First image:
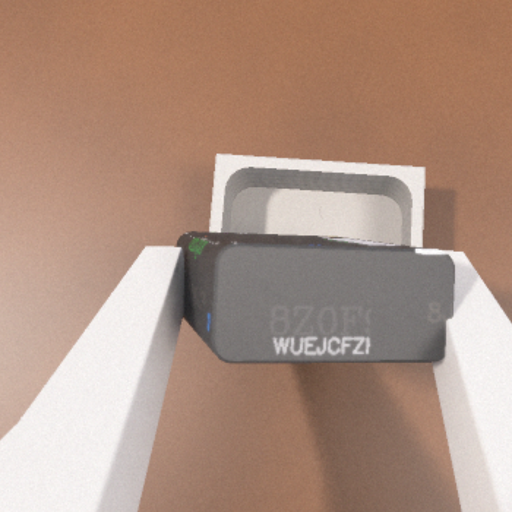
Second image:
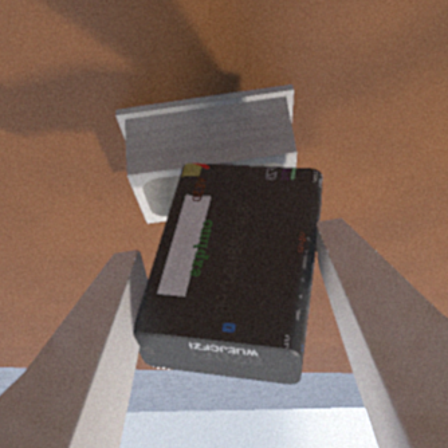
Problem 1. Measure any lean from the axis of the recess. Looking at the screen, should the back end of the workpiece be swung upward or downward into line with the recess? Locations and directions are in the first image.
upward

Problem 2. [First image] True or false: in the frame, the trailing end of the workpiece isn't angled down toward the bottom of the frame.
False

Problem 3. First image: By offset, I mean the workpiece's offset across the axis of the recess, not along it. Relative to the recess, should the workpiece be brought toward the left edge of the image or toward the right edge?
It should be brought toward the right edge.

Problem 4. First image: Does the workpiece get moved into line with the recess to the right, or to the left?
right

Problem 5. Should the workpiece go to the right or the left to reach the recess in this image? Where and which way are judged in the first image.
The right

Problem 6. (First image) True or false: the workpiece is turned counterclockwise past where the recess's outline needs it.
True

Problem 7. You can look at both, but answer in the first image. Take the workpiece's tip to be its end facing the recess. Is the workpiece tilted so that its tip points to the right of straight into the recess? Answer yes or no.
no

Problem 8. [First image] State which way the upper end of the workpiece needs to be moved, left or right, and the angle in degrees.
Left, 15 degrees

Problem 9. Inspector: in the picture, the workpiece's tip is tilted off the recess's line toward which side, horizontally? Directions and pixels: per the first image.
Left

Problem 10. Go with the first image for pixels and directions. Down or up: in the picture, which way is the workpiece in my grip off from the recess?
down

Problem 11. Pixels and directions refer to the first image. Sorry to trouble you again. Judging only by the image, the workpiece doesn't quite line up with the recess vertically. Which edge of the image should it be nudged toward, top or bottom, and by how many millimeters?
Top, 13.5 mm

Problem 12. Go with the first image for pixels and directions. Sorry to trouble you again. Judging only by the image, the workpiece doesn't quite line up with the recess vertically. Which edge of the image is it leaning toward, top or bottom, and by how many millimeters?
Bottom, 13.5 mm
